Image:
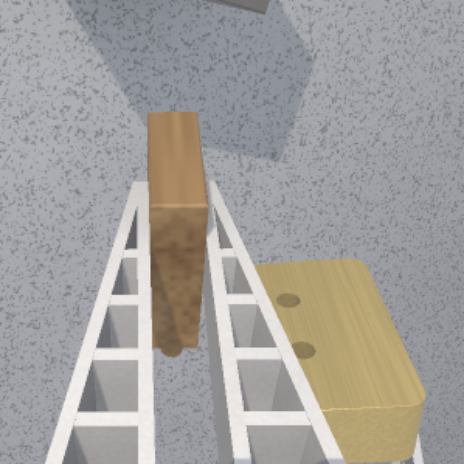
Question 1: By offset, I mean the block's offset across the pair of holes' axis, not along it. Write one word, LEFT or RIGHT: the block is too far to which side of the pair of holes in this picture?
LEFT
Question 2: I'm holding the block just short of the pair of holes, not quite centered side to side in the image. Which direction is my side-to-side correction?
Rightward.
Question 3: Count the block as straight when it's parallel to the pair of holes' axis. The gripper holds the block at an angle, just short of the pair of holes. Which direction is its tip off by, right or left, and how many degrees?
Left, 5 degrees
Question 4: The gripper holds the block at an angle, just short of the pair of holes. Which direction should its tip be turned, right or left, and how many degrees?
Right, 5 degrees
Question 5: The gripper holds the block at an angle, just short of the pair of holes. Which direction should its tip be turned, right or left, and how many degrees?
Right, 5 degrees
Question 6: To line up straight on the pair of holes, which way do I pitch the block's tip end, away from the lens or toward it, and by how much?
Toward the lens, 9°
